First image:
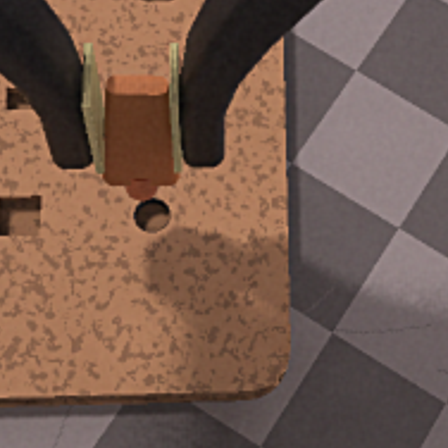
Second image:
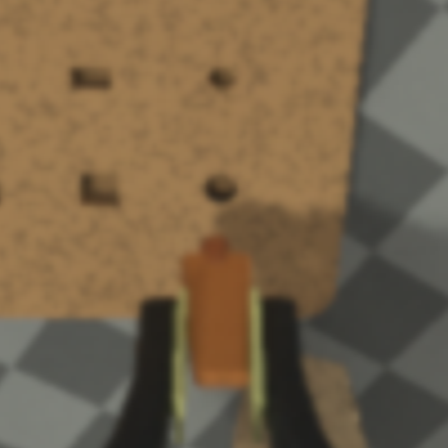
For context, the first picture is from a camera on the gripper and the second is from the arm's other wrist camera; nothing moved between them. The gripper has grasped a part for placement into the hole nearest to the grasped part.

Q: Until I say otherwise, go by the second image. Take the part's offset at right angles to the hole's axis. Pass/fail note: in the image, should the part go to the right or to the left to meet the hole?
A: To the right
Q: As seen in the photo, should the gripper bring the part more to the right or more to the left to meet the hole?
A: It should bring it more to the right.
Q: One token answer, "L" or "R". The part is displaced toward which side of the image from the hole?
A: L
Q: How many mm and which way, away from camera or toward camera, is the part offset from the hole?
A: 1.2 mm away from the camera.
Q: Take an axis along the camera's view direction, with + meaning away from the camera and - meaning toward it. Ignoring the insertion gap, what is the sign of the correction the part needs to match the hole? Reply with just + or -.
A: -
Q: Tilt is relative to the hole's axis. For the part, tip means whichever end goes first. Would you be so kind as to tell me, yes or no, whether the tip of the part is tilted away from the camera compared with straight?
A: Yes
